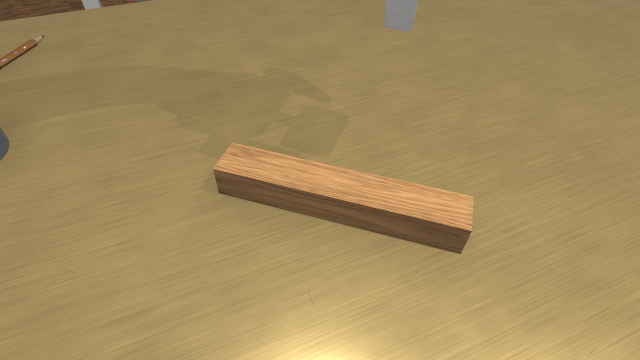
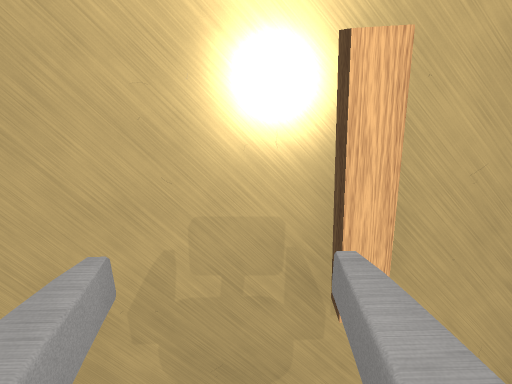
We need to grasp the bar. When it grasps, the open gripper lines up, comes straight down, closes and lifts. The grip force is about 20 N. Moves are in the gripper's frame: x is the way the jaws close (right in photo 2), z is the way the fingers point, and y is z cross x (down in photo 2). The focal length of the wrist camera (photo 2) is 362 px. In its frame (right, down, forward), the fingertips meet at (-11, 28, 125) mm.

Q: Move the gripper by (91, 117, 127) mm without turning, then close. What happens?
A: It's held firmly, and lifts cleanly.

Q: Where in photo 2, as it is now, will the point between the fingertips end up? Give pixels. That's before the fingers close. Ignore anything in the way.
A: (354, 300)

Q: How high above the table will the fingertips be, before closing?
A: 9 mm

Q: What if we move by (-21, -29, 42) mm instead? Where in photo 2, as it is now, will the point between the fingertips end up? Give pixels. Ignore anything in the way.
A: (177, 157)

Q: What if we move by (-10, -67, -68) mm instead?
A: (46, 111)

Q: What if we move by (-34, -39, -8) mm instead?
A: (93, 175)

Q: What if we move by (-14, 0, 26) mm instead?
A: (194, 238)

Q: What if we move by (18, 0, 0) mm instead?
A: (276, 272)
